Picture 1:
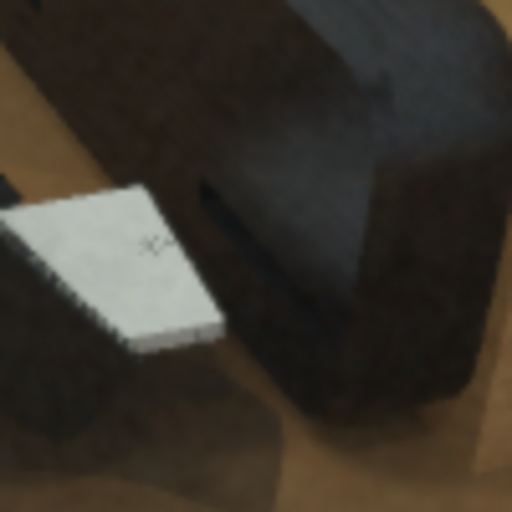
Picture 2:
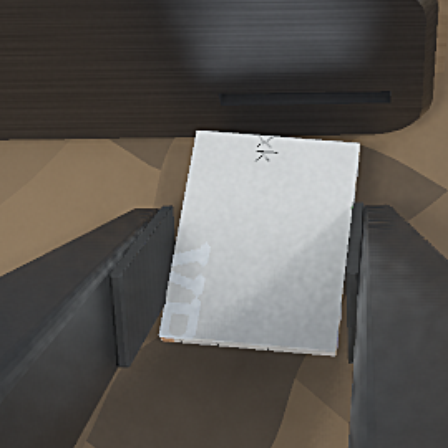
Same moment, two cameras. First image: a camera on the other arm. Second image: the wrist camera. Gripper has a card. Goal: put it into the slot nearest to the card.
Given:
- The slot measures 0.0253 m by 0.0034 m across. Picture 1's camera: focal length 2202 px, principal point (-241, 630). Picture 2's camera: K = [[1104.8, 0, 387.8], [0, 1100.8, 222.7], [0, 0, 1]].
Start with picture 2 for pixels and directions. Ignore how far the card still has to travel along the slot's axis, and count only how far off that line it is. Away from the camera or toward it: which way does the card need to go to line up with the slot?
toward
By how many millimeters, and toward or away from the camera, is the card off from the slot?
2 mm away from the camera.
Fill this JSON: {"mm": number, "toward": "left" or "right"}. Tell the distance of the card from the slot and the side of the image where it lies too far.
{"mm": 4, "toward": "left"}
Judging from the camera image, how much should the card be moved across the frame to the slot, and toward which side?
4 mm toward the right
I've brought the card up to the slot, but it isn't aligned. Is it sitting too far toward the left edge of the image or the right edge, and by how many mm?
The left edge, 4 mm
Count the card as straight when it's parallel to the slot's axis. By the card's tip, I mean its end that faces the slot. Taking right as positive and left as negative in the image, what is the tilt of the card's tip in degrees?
6°
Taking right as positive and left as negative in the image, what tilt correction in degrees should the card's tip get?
-6°
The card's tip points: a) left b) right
b
